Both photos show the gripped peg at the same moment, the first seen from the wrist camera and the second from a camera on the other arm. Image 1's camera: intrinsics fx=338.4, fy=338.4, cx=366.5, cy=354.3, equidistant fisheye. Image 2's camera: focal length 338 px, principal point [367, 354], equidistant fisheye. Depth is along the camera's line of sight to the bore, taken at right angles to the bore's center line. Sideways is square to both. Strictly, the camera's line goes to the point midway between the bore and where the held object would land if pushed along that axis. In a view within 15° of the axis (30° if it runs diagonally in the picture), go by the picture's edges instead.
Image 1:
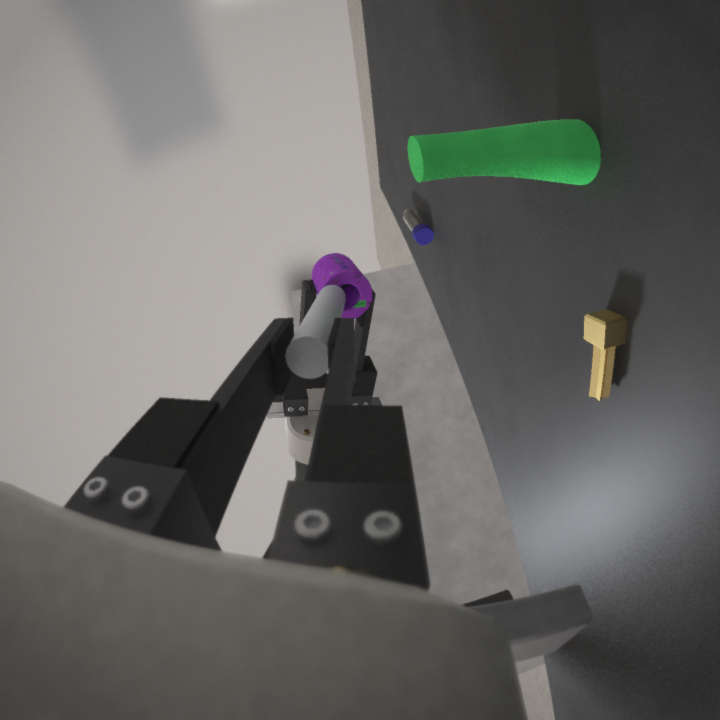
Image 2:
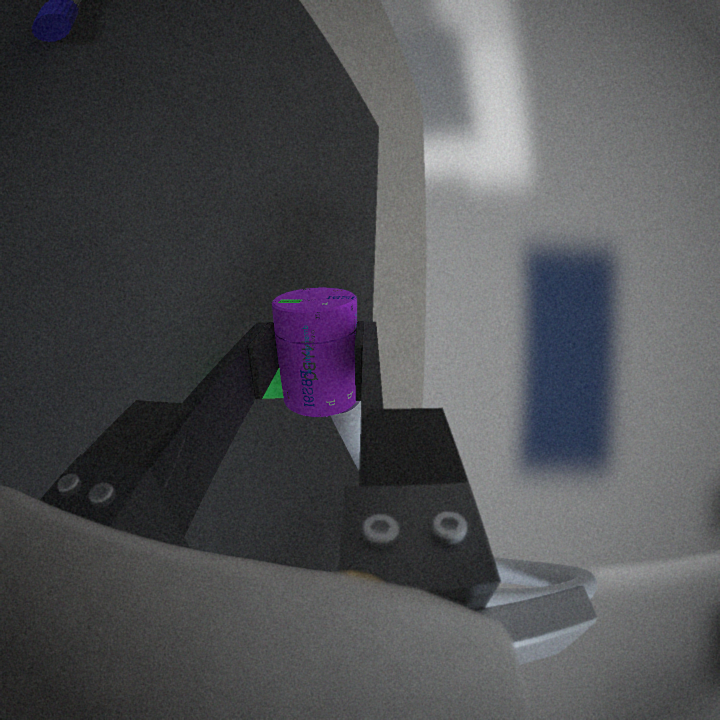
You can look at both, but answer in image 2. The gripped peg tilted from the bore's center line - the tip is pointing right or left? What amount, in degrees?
17 degrees left

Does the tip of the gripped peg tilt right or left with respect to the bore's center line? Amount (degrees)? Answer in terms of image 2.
17 degrees left

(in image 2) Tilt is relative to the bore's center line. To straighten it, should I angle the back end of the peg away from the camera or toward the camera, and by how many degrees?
Toward the camera, 5 degrees

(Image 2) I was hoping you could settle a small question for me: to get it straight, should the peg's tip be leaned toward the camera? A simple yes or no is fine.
No
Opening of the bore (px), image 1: [346, 297]
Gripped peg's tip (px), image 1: [332, 298]
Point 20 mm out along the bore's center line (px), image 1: [355, 312]
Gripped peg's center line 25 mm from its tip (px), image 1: [326, 310]
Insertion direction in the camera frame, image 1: [-0.27, -0.52, 0.81]
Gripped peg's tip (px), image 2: [343, 400]
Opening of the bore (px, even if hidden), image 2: [321, 395]
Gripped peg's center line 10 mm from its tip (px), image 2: [351, 418]
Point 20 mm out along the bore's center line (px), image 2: [324, 435]
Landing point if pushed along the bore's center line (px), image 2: [343, 395]
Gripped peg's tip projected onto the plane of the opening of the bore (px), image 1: [331, 296]
